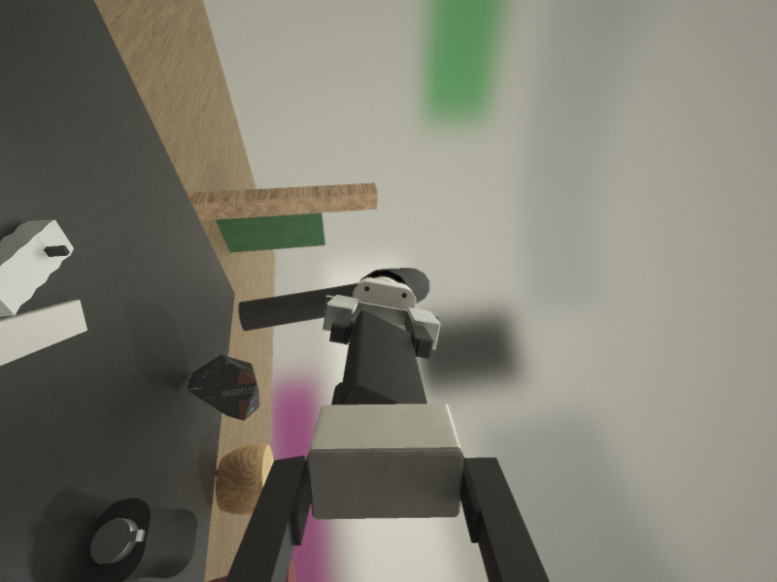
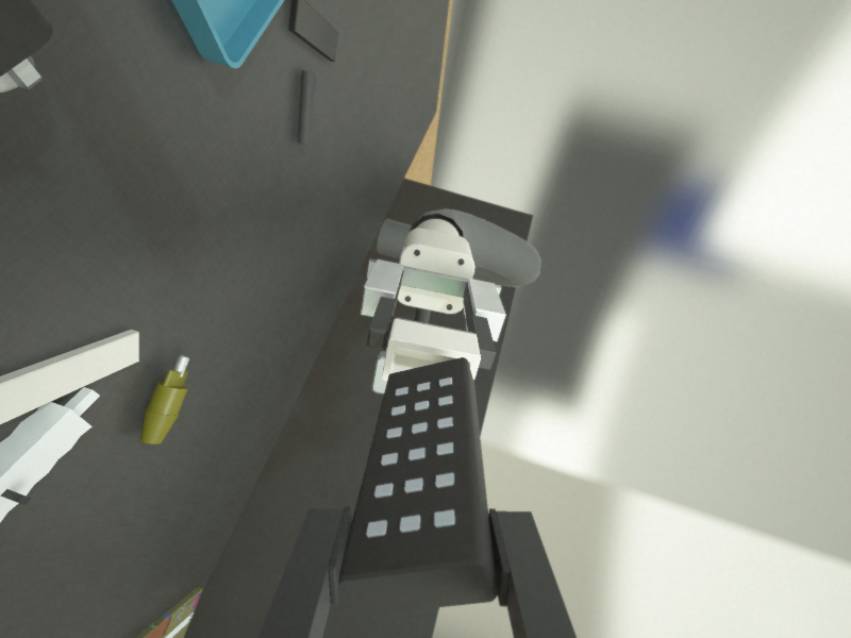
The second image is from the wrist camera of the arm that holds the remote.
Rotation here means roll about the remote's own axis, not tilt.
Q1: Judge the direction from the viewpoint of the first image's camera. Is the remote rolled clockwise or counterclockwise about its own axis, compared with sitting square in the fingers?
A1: clockwise

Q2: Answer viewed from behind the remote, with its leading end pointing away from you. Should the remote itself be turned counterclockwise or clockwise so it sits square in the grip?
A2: clockwise

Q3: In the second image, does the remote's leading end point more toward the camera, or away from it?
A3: away

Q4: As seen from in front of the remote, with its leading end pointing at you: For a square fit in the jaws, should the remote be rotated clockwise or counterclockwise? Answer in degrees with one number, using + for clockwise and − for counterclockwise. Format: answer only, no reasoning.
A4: -18
